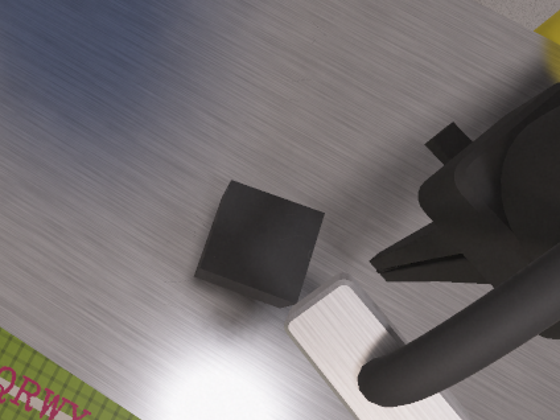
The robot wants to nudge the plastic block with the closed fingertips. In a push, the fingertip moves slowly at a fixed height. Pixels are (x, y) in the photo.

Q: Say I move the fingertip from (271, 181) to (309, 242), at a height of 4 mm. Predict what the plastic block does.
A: It slides, and turns clockwise by about 25° (seen from above).

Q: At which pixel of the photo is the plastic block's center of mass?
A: (256, 246)

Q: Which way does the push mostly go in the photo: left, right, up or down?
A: down
